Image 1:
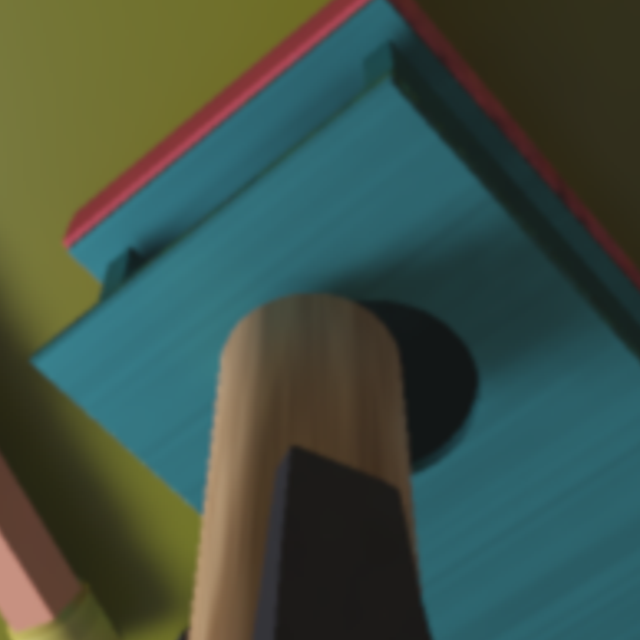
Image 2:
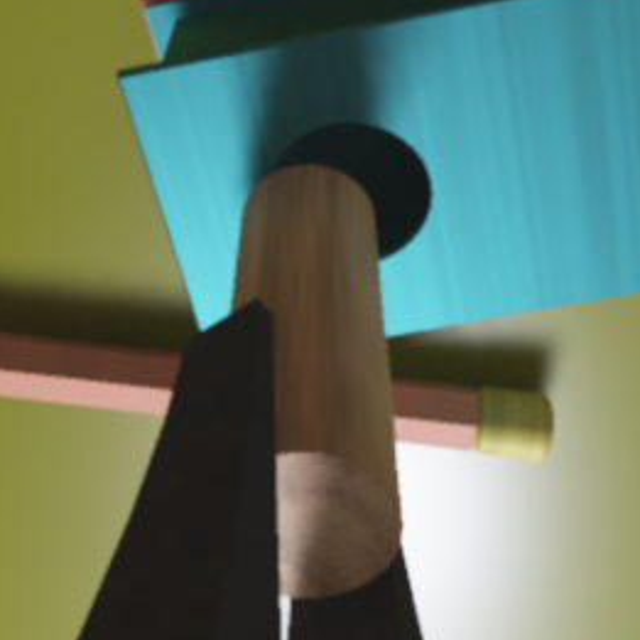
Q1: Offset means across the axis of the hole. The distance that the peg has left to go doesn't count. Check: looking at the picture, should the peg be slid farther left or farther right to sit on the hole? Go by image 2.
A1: Farther right
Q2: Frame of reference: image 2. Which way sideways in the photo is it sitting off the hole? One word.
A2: left
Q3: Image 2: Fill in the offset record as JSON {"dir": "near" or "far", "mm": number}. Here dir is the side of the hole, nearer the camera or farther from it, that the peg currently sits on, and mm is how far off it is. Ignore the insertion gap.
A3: {"dir": "far", "mm": 3}
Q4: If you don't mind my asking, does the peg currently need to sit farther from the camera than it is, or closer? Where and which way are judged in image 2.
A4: closer
